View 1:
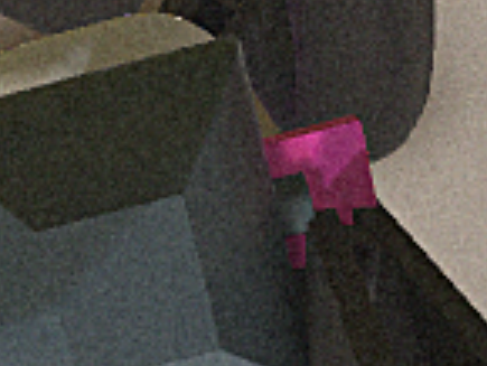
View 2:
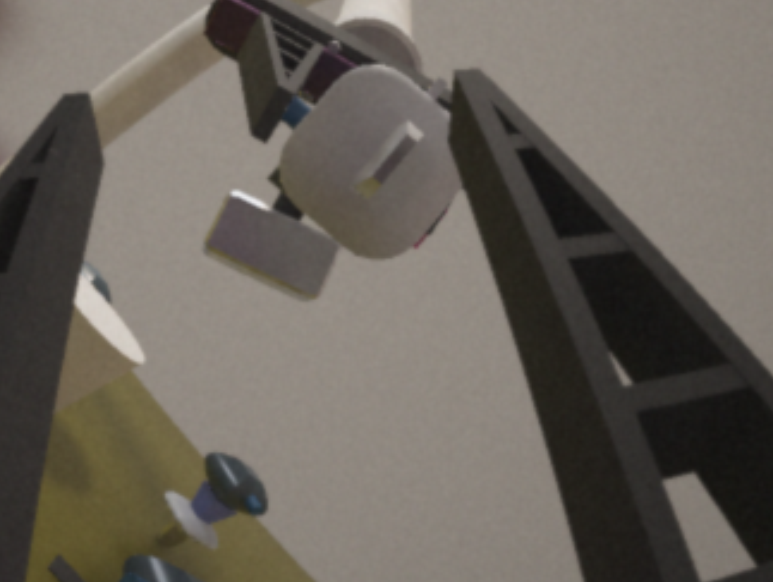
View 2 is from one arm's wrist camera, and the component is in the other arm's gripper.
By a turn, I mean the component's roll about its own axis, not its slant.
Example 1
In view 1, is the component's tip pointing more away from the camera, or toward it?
Away
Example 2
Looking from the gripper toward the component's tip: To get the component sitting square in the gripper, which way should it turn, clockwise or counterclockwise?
Clockwise
